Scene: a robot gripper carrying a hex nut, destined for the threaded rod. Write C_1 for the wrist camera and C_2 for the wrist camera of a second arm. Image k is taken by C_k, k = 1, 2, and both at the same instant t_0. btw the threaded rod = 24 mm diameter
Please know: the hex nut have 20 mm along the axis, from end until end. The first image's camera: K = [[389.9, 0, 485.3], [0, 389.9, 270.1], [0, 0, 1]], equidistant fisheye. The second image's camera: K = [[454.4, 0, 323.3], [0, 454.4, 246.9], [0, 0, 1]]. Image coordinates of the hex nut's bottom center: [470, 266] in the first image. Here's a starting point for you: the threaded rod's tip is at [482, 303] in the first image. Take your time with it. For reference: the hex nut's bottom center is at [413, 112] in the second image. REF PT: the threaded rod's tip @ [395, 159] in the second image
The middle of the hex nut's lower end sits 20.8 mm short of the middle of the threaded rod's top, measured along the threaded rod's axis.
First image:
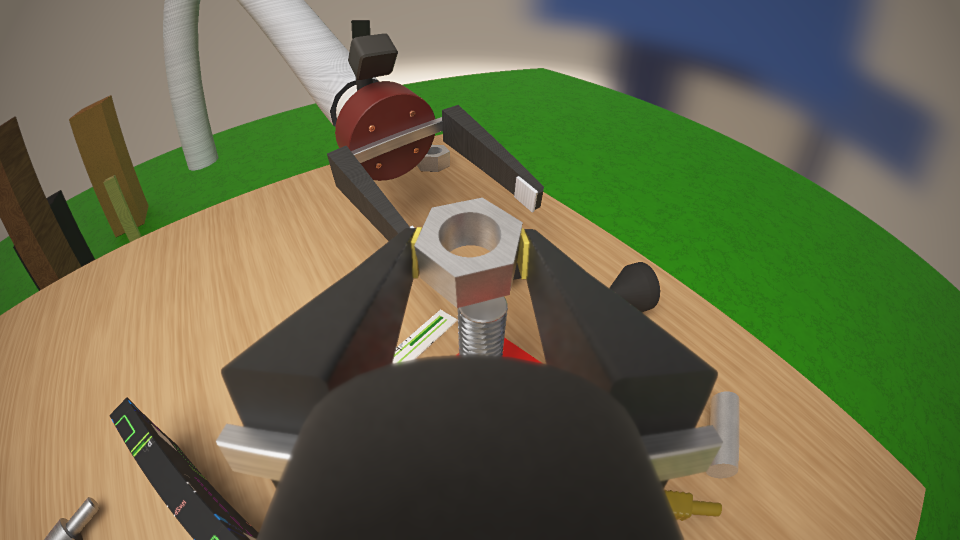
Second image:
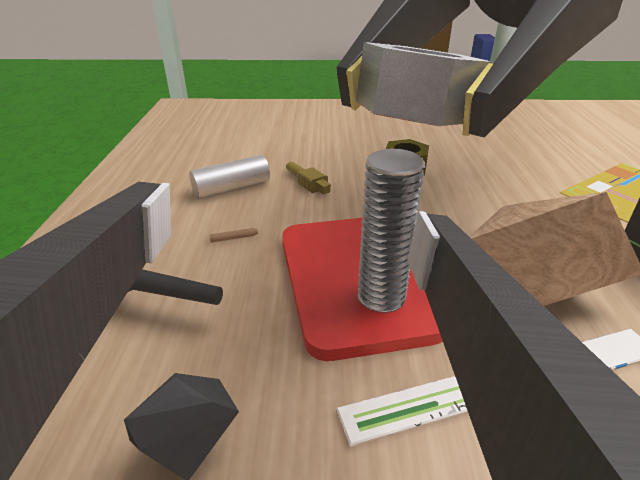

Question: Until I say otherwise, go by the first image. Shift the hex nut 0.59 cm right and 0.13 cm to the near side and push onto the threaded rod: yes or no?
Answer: No. Tilt the hex nut's back end 11° to the far side, pivoting on its bottom. Then make that move, and push it straight on.

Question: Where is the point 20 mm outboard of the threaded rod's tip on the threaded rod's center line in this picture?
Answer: [484, 270]

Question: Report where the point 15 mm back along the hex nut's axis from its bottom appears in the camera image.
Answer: [469, 242]

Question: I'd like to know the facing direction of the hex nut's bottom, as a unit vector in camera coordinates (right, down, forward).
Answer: [-0.02, 0.63, 0.78]

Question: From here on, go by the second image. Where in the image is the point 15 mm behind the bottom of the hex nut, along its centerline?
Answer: [422, 68]

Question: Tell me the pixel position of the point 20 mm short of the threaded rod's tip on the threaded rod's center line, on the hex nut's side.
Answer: [400, 110]

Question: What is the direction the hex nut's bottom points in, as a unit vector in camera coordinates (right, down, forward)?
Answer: [-0.12, 0.88, 0.45]

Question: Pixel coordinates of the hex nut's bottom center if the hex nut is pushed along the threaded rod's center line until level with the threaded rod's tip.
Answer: [407, 164]

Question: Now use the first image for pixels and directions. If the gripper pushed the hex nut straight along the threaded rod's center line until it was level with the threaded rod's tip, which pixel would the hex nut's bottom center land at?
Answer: [470, 300]
